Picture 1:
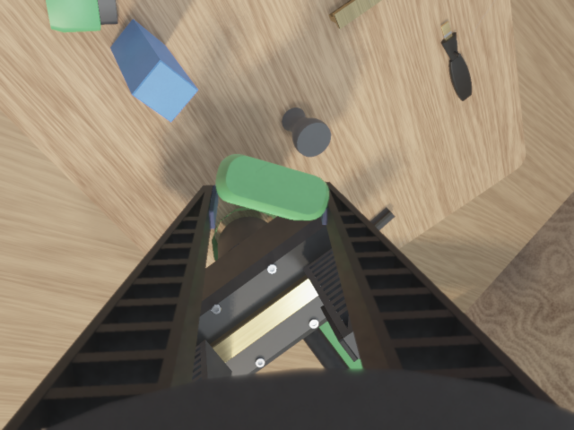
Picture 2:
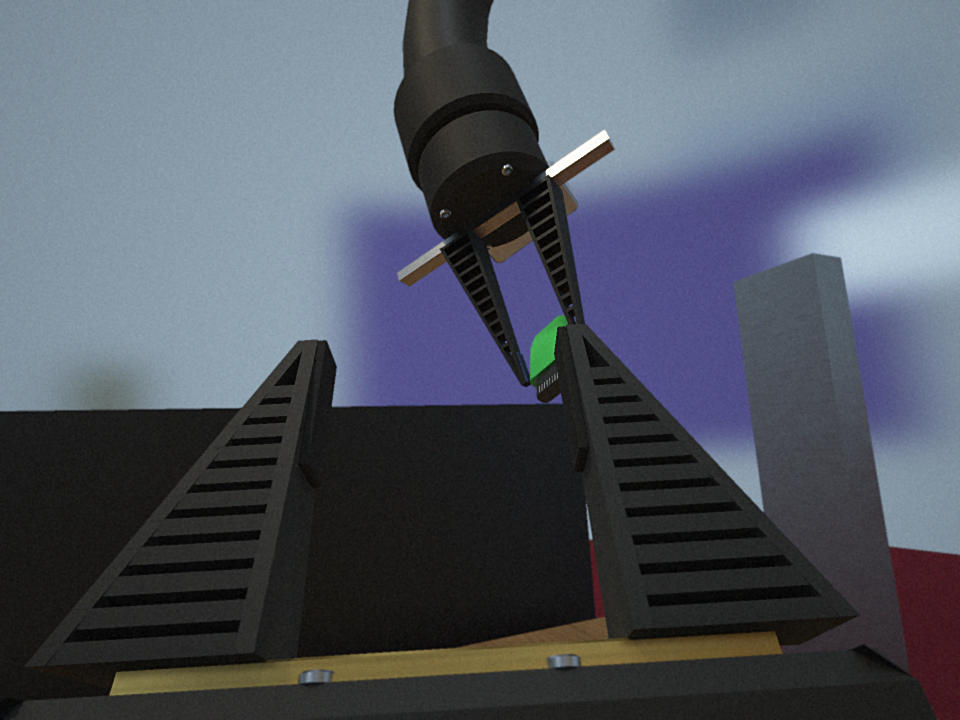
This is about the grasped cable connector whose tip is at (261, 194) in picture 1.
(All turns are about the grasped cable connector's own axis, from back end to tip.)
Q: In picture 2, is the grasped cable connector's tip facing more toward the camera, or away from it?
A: toward

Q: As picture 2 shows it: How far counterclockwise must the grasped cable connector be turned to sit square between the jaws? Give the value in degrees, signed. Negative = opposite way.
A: -17
